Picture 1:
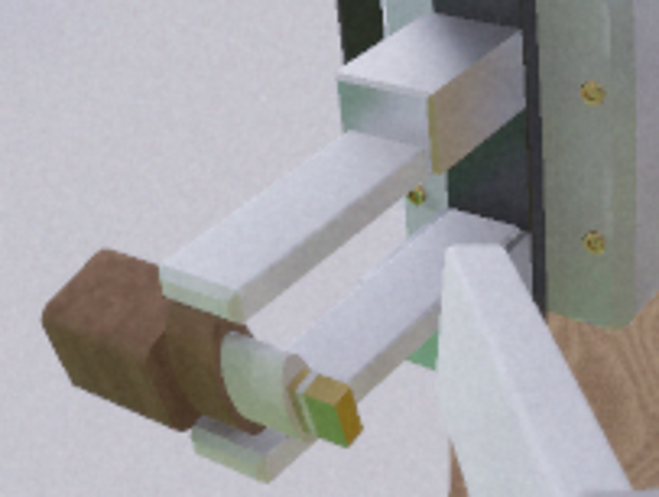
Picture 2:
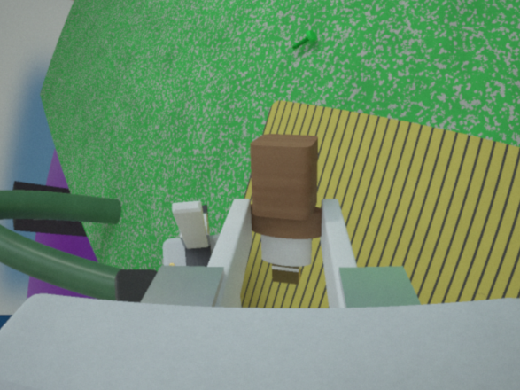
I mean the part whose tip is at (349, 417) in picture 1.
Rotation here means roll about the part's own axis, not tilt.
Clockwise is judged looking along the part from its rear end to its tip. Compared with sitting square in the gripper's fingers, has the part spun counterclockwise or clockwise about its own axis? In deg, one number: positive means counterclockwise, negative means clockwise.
-13
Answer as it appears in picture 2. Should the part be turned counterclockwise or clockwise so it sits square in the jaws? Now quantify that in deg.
counterclockwise, 13°
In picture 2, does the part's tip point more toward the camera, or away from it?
away
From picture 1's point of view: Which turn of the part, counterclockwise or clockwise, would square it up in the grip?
clockwise
